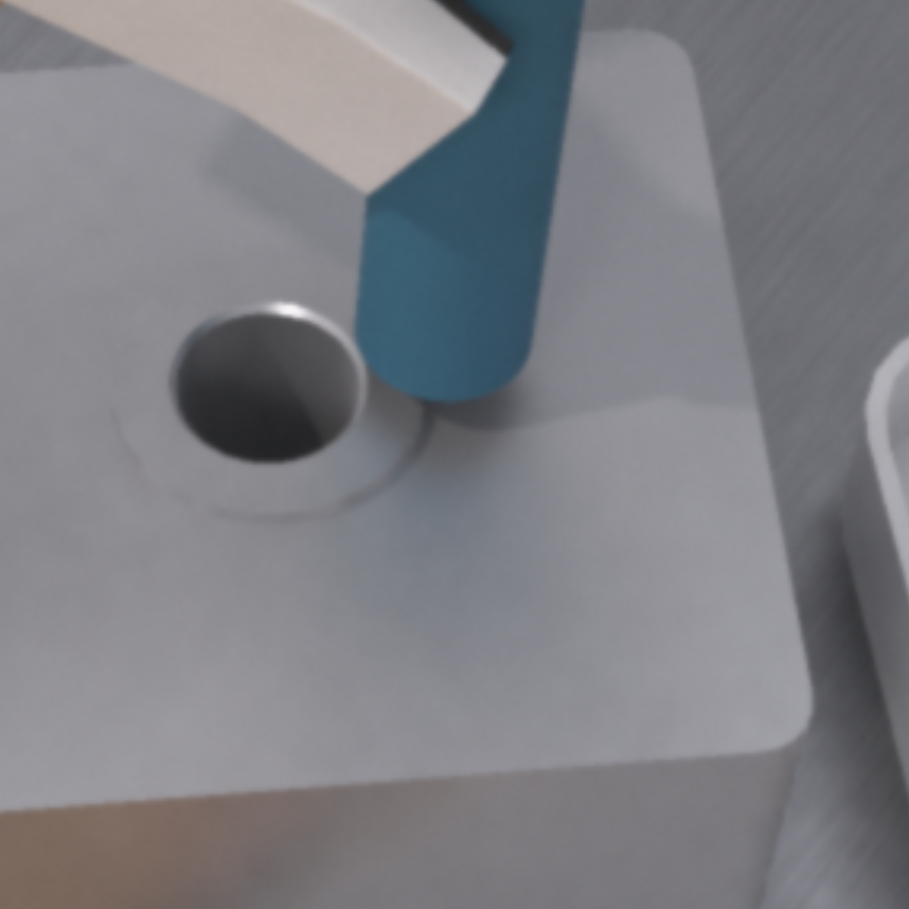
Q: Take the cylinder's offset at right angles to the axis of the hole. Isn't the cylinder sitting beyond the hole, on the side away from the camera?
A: Yes
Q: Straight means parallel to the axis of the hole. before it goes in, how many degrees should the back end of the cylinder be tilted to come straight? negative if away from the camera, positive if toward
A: +4°
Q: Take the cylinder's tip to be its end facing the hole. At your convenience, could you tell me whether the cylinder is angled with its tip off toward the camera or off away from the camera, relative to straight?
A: Toward
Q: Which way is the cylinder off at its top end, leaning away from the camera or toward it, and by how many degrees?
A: Away from the camera, 4°
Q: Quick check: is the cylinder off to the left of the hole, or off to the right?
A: It's off to the right.
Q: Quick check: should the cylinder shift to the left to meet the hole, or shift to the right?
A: It should shift to the left.
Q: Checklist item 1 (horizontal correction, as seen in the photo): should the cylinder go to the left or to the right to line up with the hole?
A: Left
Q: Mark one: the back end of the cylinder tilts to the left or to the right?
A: right
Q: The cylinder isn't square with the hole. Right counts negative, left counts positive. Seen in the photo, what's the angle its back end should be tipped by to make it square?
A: 2°
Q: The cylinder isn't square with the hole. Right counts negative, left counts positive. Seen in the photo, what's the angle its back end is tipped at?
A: -2°
